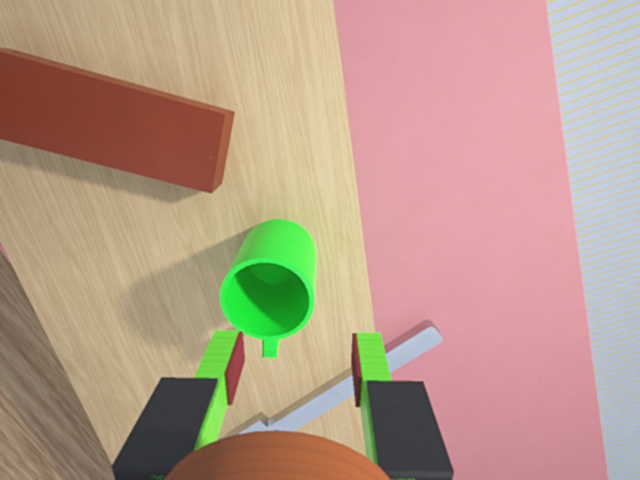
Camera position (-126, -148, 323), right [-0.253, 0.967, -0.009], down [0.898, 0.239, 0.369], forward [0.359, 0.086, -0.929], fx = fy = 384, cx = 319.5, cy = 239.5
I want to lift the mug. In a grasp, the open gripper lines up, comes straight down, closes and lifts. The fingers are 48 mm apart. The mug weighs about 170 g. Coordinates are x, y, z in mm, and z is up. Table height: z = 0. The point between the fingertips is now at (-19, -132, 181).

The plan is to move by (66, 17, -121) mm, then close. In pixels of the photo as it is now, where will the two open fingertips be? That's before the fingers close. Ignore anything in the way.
(279, 321) and (338, 322)

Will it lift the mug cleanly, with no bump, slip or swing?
No

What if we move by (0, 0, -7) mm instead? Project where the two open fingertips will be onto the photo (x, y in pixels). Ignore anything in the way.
(247, 335) and (350, 337)

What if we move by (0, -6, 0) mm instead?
(231, 342) and (338, 344)
